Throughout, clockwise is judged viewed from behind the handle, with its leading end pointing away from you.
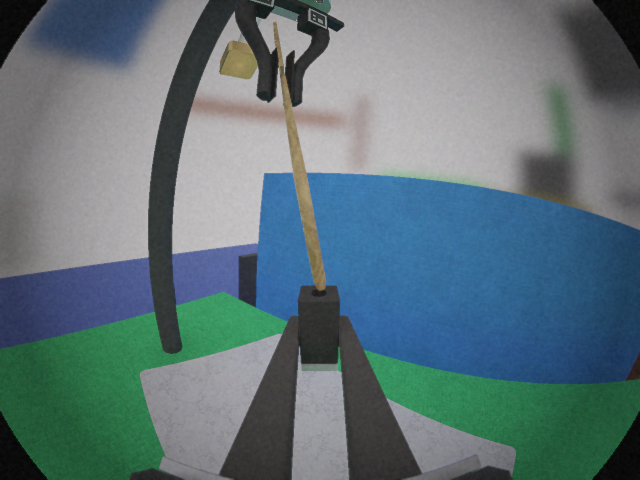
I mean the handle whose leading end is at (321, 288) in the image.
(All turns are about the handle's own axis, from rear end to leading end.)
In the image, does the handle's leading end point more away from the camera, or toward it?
Away
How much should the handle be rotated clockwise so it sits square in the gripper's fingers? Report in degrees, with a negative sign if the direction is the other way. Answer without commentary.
-30.6
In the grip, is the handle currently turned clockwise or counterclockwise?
Clockwise
